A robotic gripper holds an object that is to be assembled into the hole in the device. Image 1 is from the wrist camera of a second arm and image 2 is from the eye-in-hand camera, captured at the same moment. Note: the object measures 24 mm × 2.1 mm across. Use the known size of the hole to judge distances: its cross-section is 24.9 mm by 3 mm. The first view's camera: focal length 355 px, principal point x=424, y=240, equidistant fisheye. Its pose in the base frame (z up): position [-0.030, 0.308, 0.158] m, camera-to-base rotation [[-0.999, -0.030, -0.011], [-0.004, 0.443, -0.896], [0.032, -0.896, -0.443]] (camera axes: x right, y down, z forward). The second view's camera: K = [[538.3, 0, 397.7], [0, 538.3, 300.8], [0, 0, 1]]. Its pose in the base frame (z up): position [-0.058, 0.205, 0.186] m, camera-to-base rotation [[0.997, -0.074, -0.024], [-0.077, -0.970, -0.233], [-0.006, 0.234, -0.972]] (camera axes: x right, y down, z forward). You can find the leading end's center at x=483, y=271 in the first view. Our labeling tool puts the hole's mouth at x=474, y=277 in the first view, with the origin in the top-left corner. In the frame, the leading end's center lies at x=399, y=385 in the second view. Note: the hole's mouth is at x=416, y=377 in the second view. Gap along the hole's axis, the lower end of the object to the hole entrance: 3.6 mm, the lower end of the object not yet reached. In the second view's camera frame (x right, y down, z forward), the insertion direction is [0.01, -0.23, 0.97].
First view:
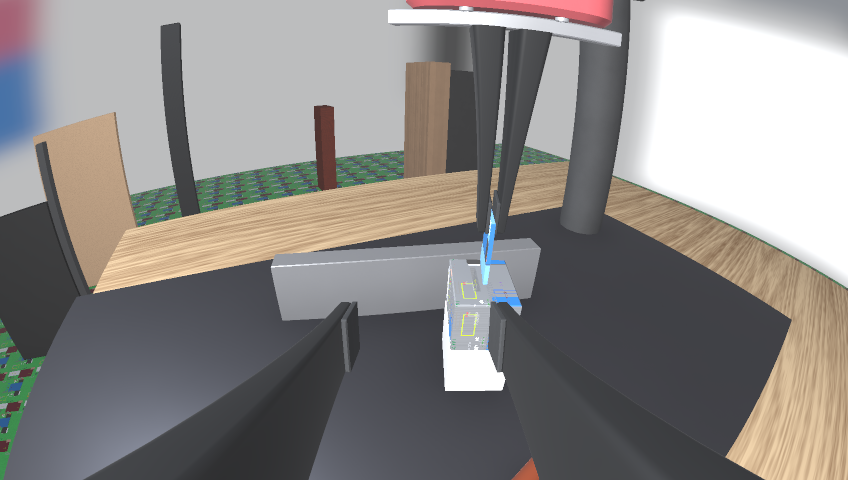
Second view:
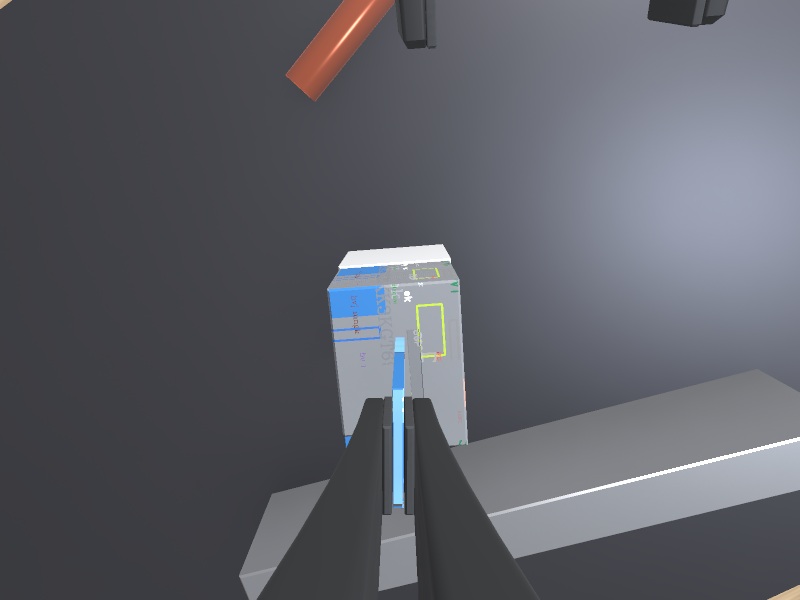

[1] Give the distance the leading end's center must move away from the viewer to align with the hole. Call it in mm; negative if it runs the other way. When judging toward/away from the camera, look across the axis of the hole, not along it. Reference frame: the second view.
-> -0.4
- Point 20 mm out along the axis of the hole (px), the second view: x=418, y=413
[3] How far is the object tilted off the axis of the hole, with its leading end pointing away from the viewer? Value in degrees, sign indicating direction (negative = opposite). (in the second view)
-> 1
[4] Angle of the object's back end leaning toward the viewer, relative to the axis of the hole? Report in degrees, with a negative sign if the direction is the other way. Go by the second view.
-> 1
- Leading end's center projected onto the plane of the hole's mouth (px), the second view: x=399, y=379
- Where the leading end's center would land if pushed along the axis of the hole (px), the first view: x=482, y=277
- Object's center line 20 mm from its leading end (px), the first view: x=488, y=236
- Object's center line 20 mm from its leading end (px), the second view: x=398, y=421
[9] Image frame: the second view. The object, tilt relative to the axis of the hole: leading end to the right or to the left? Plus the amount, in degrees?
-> 0°
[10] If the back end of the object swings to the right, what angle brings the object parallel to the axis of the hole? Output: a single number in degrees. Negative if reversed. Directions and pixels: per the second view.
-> 0
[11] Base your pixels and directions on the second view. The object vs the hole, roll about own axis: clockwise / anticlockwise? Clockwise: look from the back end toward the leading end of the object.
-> Clockwise
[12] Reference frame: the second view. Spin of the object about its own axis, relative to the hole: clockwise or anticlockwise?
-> Clockwise
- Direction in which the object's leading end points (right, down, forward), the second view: [0.01, -0.22, 0.98]
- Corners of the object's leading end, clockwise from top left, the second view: x=395, y=337, x=404, y=337, x=404, y=431, x=395, y=431
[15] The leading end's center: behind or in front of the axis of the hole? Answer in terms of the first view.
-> Behind
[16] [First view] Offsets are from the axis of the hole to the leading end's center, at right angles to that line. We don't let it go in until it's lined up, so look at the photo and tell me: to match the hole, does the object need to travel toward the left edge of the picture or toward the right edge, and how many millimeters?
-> Toward the left edge, 4.0 mm
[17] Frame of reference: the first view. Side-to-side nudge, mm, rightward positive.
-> -4.0 mm
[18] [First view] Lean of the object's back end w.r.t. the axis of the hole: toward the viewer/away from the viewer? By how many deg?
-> 1° toward
